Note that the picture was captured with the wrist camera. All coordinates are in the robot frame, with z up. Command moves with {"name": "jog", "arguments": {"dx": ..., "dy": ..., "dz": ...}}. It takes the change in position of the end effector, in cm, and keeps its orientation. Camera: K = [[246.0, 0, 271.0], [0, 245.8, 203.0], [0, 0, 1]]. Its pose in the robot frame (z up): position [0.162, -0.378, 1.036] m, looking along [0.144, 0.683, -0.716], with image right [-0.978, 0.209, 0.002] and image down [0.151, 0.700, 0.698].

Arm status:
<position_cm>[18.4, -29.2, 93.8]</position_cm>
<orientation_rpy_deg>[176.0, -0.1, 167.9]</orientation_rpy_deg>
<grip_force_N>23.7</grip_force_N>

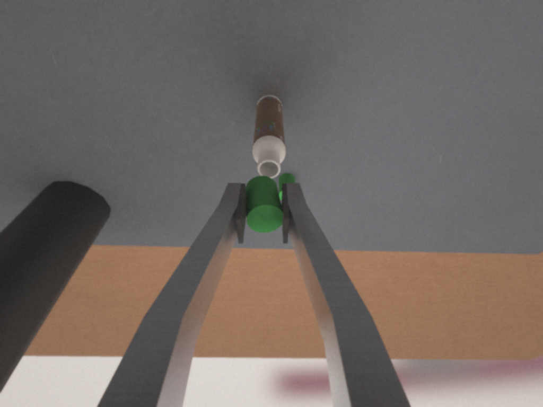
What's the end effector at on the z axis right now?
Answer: 93.8
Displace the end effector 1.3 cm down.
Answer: {"name": "jog", "arguments": {"dx": 0.0, "dy": 0.0, "dz": -1.3}}
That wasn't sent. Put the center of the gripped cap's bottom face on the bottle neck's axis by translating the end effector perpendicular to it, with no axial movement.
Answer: {"name": "jog", "arguments": {"dx": -0.5, "dy": -0.3, "dz": 0.0}}
